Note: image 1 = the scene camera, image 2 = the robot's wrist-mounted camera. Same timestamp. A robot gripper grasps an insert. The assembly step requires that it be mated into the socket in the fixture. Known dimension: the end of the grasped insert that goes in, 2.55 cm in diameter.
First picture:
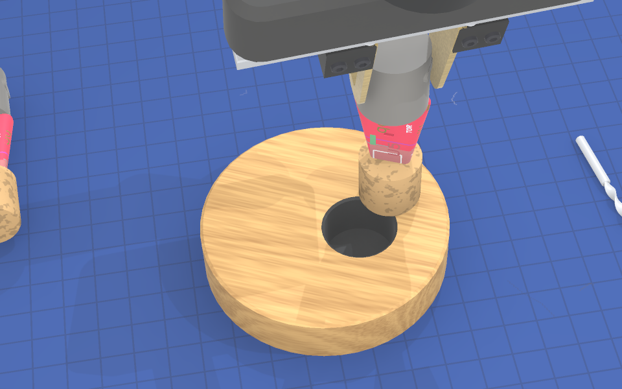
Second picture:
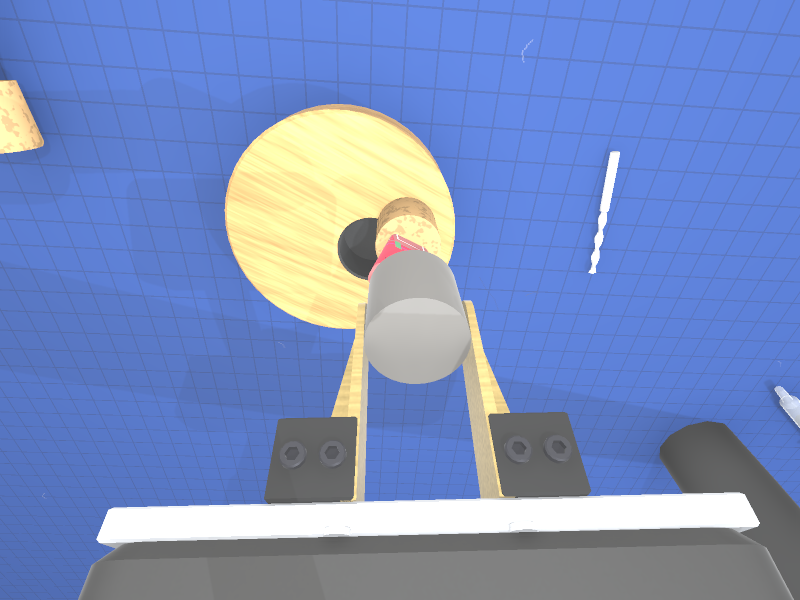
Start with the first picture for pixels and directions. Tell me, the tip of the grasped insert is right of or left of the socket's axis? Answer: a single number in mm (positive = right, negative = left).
12
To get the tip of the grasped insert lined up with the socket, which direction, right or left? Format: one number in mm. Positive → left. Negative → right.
12
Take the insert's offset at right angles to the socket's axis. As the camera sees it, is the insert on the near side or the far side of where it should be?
the far side
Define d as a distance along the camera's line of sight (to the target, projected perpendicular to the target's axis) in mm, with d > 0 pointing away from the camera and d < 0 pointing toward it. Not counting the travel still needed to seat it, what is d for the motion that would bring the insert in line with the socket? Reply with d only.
-16
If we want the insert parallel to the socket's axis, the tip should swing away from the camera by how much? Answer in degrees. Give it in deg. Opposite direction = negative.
0
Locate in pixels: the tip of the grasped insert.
(389,192)
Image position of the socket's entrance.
(359,226)
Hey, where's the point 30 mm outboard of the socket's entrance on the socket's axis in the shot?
(359,180)
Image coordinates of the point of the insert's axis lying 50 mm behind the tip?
(391,112)
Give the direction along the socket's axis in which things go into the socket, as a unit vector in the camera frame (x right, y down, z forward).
[0.03, 0.61, 0.79]
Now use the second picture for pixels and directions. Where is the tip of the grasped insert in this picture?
(406,225)
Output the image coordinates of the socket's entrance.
(371,250)
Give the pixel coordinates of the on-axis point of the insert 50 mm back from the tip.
(411,278)
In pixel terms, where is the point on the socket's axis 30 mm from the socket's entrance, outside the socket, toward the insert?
(368,281)
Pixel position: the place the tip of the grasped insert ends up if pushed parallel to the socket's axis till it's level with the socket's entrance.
(406,223)
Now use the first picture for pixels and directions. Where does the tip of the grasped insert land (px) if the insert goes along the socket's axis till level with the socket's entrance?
(389,195)
